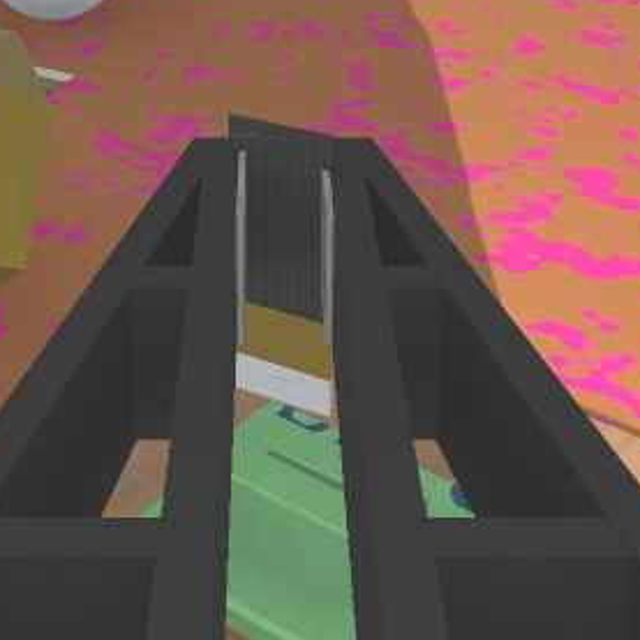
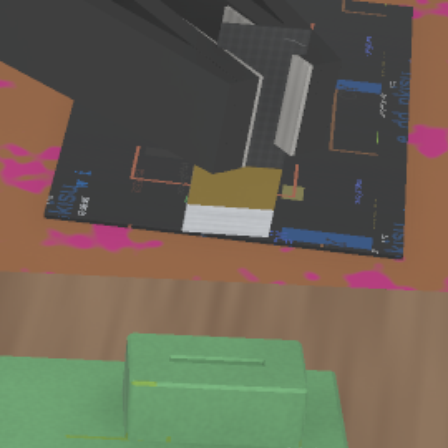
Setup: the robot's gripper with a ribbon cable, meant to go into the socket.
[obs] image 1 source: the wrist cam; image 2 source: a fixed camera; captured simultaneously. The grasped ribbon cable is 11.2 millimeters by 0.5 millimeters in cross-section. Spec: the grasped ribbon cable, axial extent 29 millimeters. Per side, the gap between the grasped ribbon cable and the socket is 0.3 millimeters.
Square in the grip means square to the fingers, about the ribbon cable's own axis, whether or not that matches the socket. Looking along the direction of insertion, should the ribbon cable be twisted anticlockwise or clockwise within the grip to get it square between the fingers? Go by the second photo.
anticlockwise
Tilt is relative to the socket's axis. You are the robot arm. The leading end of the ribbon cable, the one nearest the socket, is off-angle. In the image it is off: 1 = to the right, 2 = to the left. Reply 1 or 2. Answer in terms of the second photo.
2
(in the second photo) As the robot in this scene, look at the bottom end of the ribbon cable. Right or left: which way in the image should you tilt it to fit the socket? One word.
right
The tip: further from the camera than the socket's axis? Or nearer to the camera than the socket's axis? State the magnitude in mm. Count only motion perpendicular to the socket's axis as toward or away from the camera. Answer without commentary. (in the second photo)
Further, 8.2 mm
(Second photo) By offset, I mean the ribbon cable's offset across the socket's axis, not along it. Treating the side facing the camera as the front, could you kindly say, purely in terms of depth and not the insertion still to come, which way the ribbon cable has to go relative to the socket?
Toward the front
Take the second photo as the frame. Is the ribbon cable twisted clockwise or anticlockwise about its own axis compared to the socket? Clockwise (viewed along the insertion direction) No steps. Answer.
Anticlockwise
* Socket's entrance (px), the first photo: (314, 472)
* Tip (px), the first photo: (279, 399)
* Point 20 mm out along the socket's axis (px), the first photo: (328, 312)
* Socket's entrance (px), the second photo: (217, 360)
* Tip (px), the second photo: (225, 233)
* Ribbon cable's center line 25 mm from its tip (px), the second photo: (259, 58)
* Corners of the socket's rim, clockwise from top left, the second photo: (171, 356), (262, 360), (263, 364), (171, 360)
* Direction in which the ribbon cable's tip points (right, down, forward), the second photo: [-0.11, 0.82, 0.56]
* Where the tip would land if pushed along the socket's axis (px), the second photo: (214, 325)
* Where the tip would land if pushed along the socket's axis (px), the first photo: (271, 514)
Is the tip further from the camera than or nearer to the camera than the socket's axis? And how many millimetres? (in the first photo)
Nearer, 7.1 mm
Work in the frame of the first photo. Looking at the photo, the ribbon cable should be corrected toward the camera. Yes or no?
No
